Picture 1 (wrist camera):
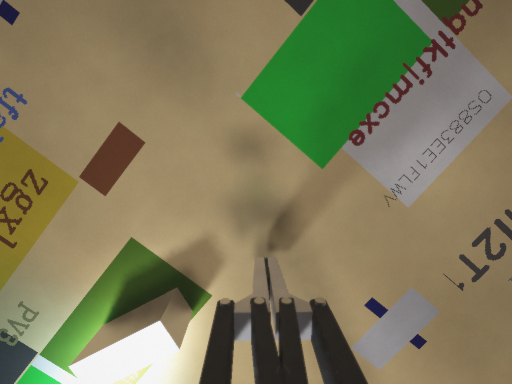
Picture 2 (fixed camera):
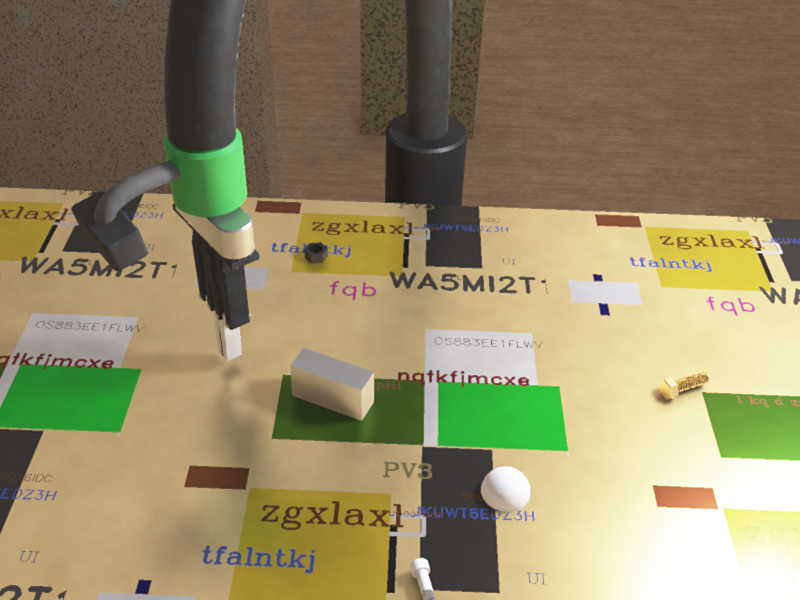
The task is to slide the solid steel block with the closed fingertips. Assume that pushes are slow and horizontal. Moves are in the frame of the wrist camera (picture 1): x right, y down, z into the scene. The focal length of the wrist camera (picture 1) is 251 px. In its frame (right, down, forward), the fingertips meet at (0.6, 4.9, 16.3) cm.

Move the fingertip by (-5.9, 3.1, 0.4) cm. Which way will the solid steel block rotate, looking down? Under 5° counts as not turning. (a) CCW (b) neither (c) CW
b
